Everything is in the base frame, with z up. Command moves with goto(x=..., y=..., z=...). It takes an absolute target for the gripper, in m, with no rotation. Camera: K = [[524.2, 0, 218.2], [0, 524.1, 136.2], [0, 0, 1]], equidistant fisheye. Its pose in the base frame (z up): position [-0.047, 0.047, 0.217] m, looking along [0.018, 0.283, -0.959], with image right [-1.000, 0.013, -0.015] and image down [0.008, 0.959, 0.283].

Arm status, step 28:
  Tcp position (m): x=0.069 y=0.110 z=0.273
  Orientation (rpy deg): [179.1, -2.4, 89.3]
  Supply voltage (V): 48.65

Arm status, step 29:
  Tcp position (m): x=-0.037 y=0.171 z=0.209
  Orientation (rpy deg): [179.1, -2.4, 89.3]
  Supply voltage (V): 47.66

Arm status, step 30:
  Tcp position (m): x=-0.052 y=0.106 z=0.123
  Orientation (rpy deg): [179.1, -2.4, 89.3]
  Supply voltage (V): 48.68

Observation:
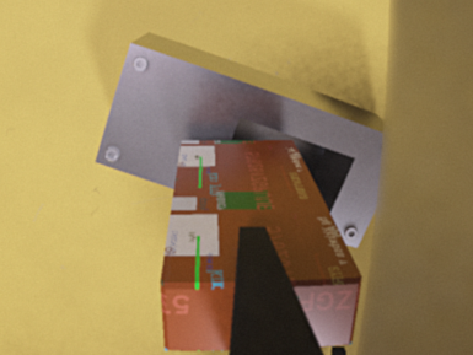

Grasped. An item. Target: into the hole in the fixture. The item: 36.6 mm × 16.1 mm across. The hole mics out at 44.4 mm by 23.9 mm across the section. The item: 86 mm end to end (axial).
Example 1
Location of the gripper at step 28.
x=0.069 y=0.110 z=0.273

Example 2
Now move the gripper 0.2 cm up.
goto(x=-0.052, y=0.106, z=0.125)

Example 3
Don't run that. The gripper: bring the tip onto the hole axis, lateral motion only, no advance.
goto(x=-0.070, y=0.112, z=0.123)
